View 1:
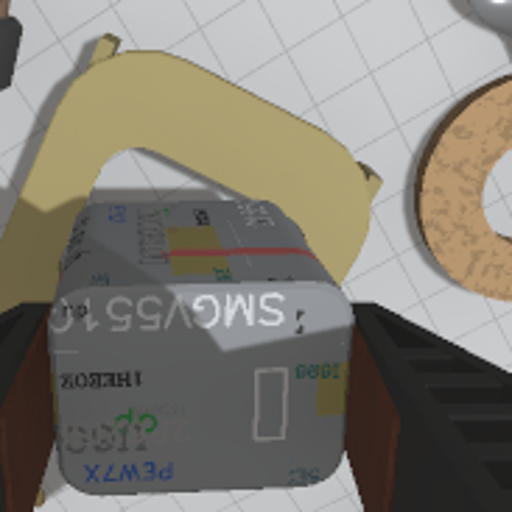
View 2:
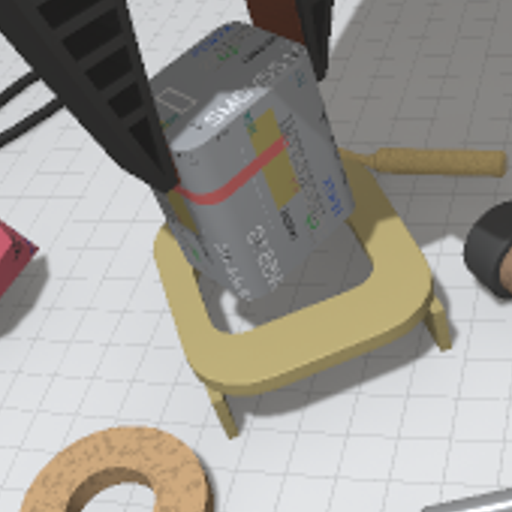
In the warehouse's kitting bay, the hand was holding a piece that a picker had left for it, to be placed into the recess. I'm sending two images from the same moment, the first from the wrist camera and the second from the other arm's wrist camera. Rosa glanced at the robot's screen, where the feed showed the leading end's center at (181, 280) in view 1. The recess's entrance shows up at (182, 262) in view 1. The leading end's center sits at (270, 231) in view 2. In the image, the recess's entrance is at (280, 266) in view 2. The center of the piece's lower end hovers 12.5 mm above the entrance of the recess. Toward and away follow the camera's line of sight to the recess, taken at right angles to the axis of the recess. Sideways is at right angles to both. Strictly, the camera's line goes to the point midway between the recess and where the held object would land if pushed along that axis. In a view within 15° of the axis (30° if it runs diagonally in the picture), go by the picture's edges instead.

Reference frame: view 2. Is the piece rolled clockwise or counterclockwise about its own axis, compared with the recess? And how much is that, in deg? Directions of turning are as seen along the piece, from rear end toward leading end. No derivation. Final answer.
26.4° counterclockwise

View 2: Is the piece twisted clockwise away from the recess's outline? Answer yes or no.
No

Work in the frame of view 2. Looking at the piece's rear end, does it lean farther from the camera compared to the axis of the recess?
No

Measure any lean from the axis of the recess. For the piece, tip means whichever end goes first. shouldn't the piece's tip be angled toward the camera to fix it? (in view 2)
yes

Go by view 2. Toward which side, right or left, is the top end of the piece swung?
left

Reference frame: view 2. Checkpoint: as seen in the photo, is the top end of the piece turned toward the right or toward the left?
left

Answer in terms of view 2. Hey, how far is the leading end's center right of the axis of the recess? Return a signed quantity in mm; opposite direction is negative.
0

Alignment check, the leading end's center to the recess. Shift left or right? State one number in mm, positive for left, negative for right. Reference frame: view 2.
0
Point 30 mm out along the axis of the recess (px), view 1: (178, 318)
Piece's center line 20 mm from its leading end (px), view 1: (188, 318)
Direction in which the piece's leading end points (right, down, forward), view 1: [-0.08, -0.36, 0.93]
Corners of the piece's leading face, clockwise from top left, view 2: (182, 257), (283, 167), (360, 205), (255, 304)
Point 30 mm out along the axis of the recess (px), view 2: (251, 176)
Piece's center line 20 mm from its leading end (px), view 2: (246, 174)
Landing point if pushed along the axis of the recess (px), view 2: (282, 267)
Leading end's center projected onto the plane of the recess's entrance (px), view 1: (182, 259)
